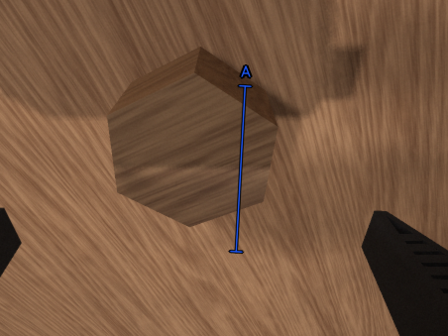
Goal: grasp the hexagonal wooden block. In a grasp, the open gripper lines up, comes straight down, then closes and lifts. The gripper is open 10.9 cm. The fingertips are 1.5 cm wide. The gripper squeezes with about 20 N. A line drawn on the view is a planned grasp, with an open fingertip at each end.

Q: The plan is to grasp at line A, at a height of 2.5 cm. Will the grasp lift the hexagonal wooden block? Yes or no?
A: No
